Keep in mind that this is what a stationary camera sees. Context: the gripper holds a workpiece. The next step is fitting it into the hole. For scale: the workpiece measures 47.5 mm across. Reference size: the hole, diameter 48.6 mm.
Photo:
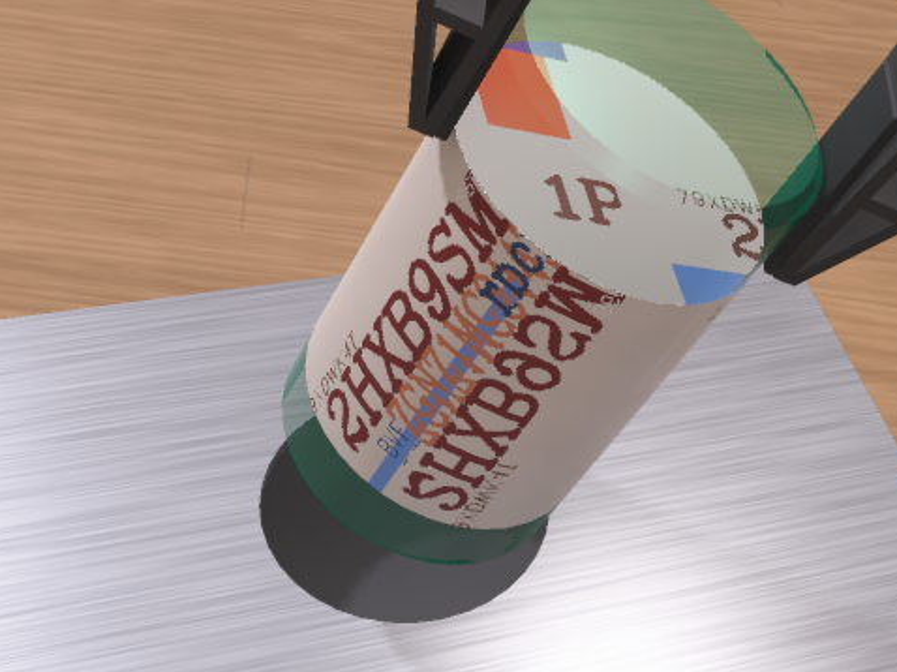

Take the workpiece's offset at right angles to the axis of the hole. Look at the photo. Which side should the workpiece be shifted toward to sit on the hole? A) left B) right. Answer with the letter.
A
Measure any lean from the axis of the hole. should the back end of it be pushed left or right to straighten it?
left
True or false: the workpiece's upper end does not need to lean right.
true
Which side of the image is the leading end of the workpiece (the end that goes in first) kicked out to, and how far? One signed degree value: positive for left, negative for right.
21°
